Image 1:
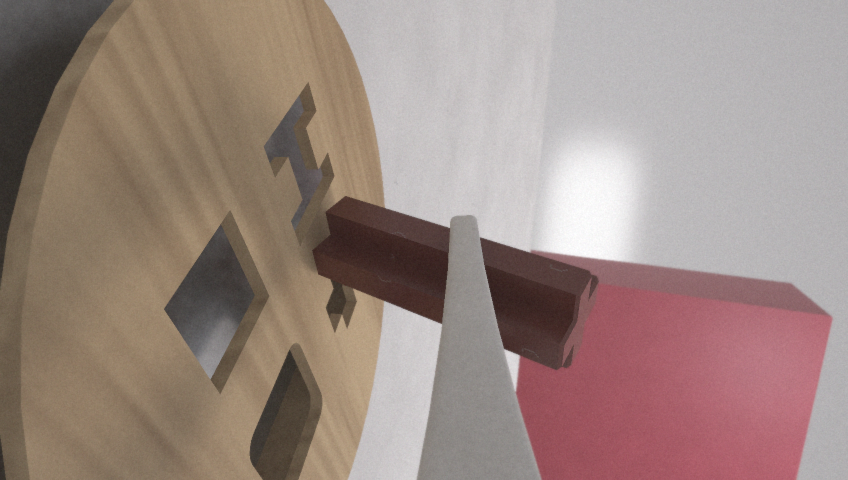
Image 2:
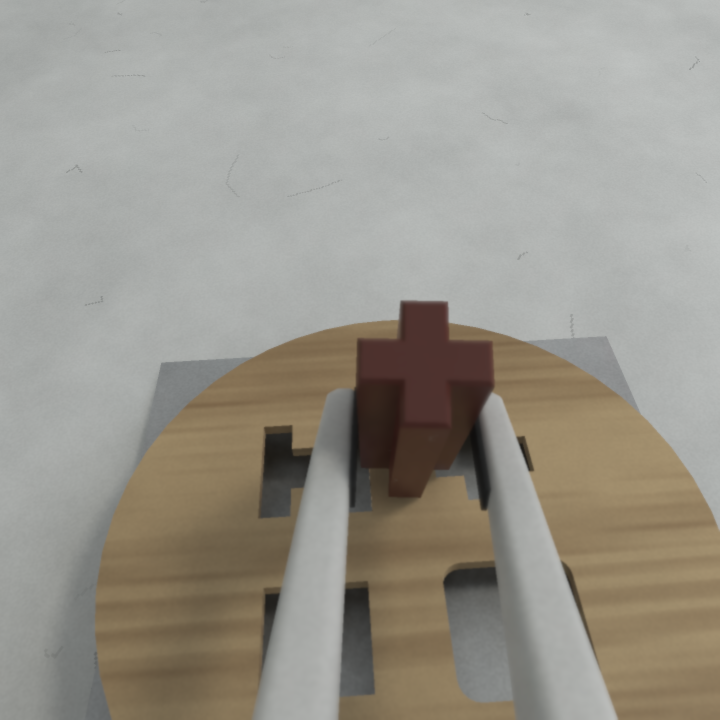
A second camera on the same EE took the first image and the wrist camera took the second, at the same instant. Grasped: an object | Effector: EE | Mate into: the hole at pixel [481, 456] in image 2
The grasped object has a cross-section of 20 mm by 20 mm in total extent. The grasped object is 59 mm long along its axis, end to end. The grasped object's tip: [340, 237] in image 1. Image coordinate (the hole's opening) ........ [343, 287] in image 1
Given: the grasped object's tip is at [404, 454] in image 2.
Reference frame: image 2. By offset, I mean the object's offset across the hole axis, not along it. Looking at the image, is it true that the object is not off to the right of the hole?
Yes

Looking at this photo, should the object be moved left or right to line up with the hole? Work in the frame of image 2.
It should be moved right.

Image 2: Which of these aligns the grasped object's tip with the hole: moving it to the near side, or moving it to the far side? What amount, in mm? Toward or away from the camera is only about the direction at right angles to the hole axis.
Far side, 5 mm

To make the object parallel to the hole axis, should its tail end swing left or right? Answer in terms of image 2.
Left

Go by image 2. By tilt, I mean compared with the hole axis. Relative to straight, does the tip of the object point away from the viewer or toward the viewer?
away

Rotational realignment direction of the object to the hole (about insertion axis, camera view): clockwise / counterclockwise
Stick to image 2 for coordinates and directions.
counterclockwise

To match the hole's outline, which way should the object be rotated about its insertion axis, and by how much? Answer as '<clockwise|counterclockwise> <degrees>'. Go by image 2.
counterclockwise 5
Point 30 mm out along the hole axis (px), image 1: [456, 293]
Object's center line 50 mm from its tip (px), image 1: [537, 307]
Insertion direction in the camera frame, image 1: [-0.98, -0.04, 0.21]
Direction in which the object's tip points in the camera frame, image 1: [-0.85, -0.28, 0.46]
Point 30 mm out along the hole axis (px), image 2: [497, 371]
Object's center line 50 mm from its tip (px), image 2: [420, 380]
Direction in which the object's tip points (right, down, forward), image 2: [0.01, 0.36, 0.93]
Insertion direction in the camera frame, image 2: [0.03, 0.68, 0.74]
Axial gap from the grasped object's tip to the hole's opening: 4 mm
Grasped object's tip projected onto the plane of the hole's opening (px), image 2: [404, 463]
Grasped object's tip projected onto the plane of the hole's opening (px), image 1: [326, 237]

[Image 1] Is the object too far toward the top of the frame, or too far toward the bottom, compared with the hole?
Too far toward the top

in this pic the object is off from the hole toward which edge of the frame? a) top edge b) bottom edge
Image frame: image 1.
a
